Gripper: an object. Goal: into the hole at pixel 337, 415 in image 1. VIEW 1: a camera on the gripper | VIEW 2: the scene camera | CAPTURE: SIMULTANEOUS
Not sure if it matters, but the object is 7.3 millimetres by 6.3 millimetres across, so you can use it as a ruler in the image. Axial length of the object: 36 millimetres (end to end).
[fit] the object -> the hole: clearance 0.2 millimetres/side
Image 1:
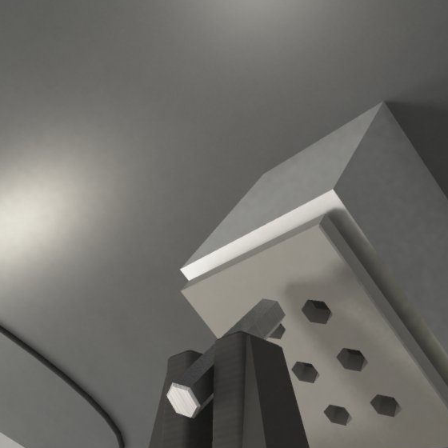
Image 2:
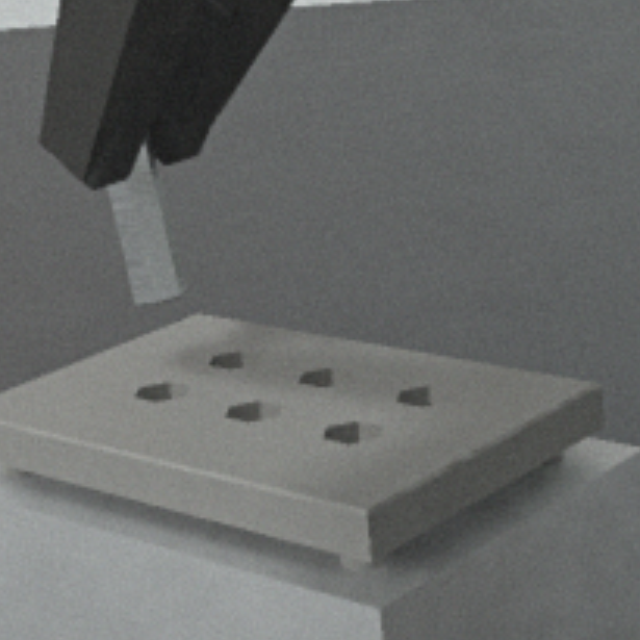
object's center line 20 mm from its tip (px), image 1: (227, 355)
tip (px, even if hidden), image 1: (271, 311)
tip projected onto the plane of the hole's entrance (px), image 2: (167, 360)
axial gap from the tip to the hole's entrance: 8 mm
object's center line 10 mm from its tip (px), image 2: (144, 226)
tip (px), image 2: (161, 300)

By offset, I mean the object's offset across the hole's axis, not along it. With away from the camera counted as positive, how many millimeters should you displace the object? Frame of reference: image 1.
32 mm

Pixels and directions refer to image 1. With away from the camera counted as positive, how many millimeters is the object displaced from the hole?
-32 mm
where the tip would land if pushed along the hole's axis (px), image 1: (282, 290)

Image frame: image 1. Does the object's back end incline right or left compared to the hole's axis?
left

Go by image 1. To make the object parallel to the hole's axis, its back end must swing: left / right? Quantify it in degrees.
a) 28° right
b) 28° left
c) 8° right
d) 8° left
c
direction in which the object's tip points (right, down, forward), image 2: [0.23, 0.97, -0.02]

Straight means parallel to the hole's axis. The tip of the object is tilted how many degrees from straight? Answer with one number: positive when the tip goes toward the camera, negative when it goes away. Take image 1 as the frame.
-8°

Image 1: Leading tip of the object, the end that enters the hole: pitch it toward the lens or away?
Toward the lens
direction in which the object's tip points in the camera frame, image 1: [0.53, -0.31, 0.79]

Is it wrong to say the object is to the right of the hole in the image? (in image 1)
Yes
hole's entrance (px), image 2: (353, 432)

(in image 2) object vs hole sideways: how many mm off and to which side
22 mm, left

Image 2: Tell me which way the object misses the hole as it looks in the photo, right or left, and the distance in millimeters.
Left, 22 millimeters
